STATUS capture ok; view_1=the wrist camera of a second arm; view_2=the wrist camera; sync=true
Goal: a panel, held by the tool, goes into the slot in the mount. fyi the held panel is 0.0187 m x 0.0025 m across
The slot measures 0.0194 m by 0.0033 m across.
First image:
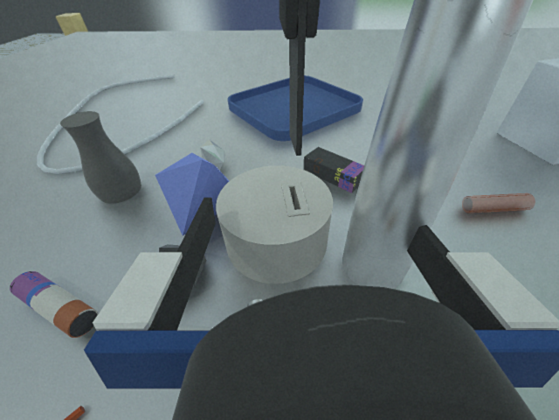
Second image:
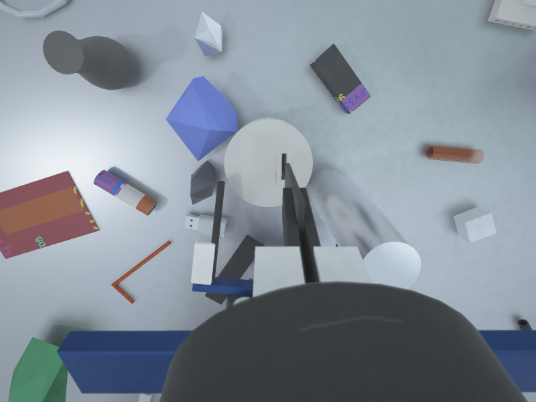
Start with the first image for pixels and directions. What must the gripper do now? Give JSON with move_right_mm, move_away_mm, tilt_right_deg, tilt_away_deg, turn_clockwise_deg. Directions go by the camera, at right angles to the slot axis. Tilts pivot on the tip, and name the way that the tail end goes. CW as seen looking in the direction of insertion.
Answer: {"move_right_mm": 0.0, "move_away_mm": 0.0, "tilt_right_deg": 0, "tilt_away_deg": 0, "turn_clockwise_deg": 0}
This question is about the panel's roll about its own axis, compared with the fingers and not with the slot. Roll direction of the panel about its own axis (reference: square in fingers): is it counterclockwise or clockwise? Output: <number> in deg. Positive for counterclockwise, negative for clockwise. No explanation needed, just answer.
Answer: 0
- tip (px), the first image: (295, 145)
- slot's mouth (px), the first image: (294, 196)
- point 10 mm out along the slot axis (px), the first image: (294, 182)
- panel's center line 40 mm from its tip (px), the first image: (296, 49)
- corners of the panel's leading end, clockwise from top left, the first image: (289, 135), (294, 135), (301, 155), (296, 156)
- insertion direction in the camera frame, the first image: [0.03, 0.72, 0.70]
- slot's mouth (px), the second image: (284, 167)
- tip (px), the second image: (287, 177)
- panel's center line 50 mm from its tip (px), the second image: (294, 203)
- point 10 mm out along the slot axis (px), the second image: (284, 170)
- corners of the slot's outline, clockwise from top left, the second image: (282, 153), (286, 153), (285, 180), (281, 180)
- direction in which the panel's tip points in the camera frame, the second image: [-0.01, -0.31, 0.95]
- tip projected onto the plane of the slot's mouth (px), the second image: (284, 167)
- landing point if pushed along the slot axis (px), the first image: (294, 196)
